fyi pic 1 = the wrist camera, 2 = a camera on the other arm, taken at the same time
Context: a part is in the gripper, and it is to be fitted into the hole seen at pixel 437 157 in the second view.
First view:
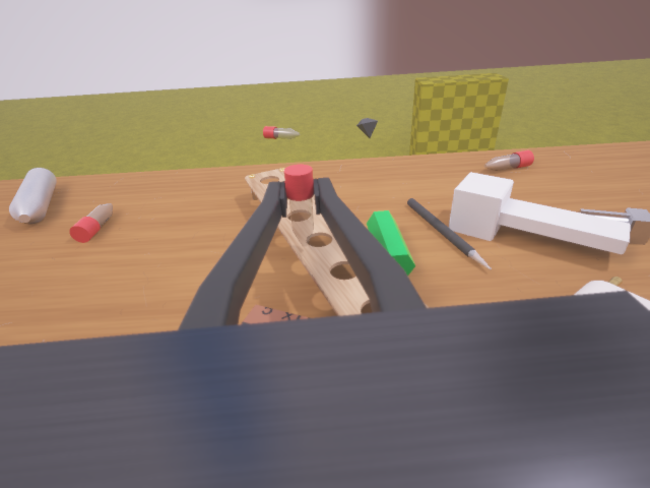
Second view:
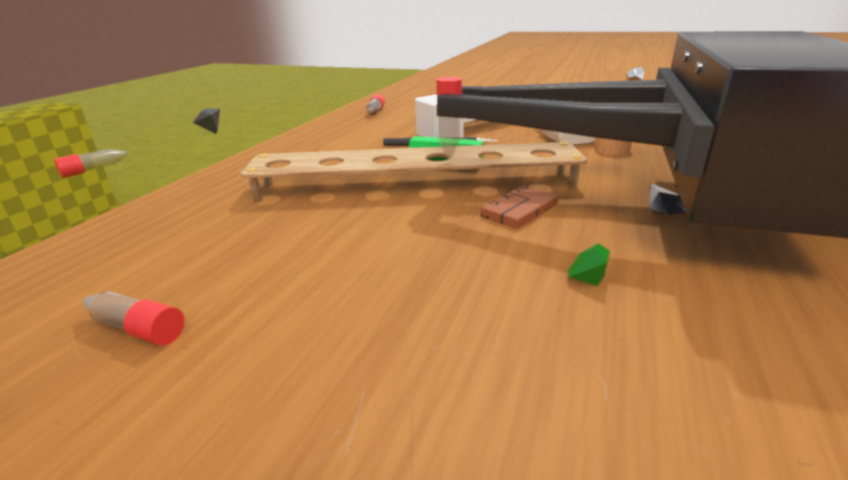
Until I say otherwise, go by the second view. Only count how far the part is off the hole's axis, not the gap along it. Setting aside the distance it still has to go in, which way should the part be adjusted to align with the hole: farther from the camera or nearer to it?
Farther
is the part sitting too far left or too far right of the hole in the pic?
too far right
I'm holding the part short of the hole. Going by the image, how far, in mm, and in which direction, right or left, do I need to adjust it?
6.6 mm, left
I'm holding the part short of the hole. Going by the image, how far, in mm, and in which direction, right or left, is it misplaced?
6.6 mm, right
